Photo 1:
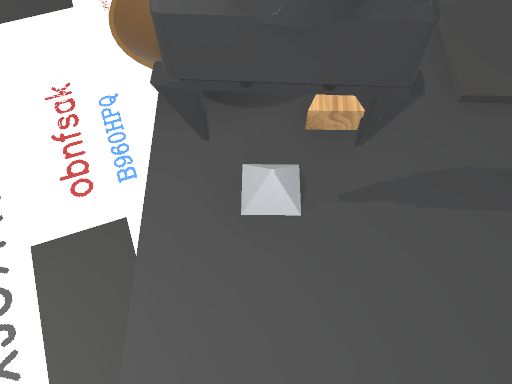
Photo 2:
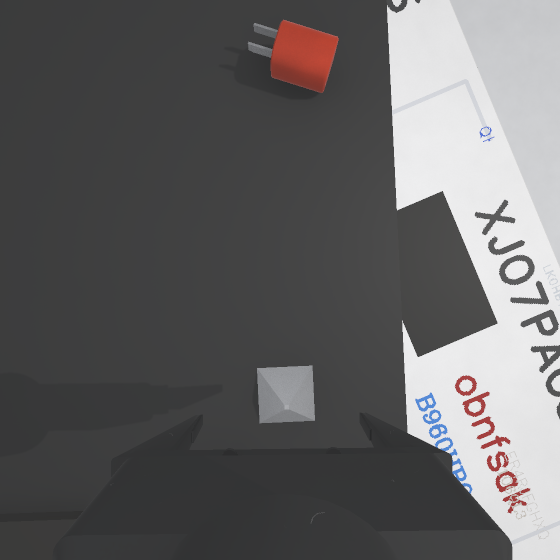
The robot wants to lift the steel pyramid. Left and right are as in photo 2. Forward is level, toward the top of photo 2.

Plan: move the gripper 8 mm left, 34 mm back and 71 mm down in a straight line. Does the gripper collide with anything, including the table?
No.
